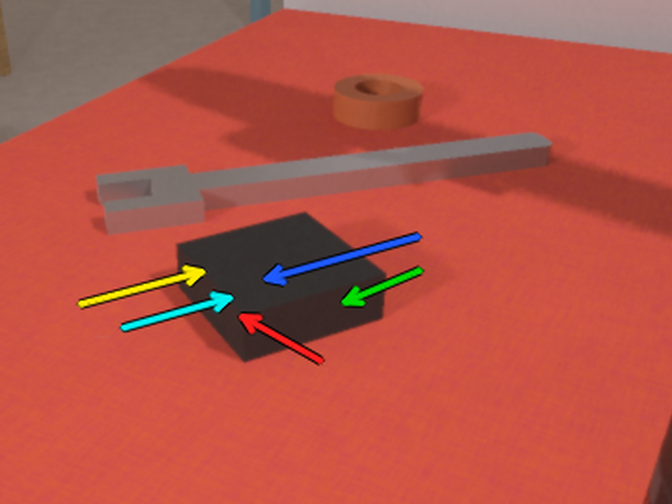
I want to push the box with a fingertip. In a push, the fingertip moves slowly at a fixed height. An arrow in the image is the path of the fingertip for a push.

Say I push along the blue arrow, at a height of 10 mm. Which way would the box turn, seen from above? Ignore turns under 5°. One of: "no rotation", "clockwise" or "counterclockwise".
counterclockwise
